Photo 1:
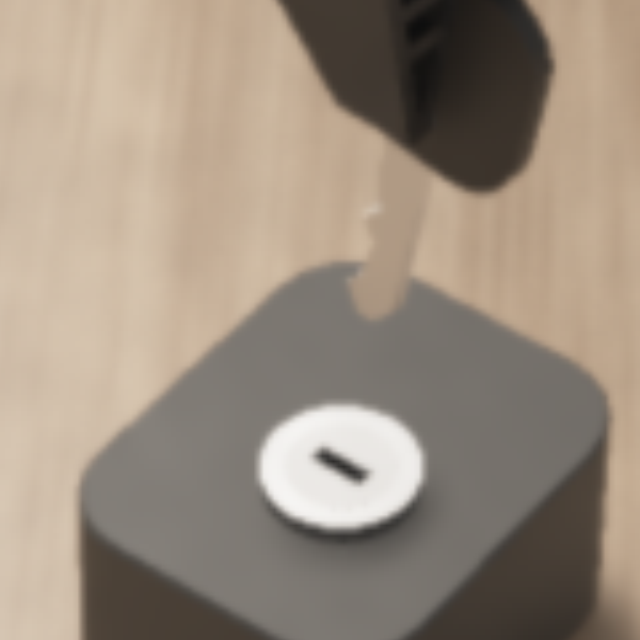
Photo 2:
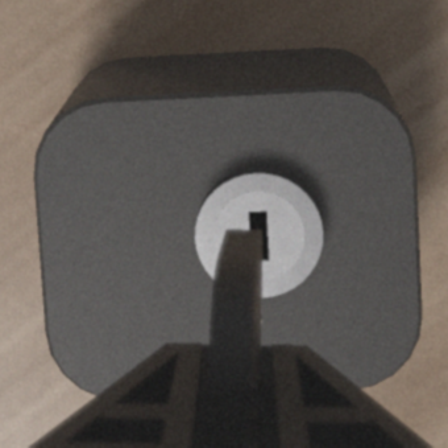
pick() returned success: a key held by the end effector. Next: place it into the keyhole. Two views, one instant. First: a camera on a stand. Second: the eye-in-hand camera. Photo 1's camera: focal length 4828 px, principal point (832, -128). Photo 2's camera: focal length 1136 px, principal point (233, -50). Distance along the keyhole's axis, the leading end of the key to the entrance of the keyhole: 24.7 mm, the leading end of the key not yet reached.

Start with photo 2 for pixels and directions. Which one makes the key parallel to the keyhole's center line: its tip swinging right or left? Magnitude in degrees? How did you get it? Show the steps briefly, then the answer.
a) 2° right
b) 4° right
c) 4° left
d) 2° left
Tip at (254, 289)
30 mm back along its center line: (242, 376)
If it were straight, that would be at (254, 429)
The difference has a component of 11.8 px left
At about 11.65 px/mm, that's 11.8 / 11.65 = 1.0 mm
Its rear end leans asin(1.0 / 30) = 2° that way, so its tip points right
Answer: d
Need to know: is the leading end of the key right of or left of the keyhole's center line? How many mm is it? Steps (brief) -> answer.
Tip at (254, 289), keyhole at (259, 236)
Gap along the axis ≈ 24.7 mm
Pushed straight in, it lands at (254, 215)
Its miss has a component of 4.8 px left
Scale that way ≈ 7.47 px/mm
Offset = 4.8 / 7.47 = 0.6 mm
Answer: left, 0.6 mm
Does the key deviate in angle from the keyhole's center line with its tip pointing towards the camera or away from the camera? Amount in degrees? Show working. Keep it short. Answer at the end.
Tip at (254, 289)
30 mm back along its center line: (242, 376)
If it were straight, that would be at (254, 429)
The difference has a component of 50.7 px towards the camera
At about 11.14 px/mm, that's 50.7 / 11.14 = 4.6 mm
Its rear end leans asin(4.6 / 30) = 9° that way, so its tip points away from the camera
Answer: away, 9°
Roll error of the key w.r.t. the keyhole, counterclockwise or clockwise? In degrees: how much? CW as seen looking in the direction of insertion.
clockwise, 4°
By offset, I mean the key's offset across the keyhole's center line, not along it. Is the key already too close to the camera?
Yes
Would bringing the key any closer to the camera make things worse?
Yes
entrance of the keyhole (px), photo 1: (341, 465)
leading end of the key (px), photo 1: (369, 310)
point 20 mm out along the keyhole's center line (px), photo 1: (344, 333)
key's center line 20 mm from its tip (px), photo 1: (401, 181)
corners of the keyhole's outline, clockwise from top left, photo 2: (248, 211), (267, 210), (269, 260), (250, 261)
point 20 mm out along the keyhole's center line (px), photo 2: (259, 296)
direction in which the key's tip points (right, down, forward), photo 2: [0.05, 0.05, 1.00]
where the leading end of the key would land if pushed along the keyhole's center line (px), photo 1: (365, 475)
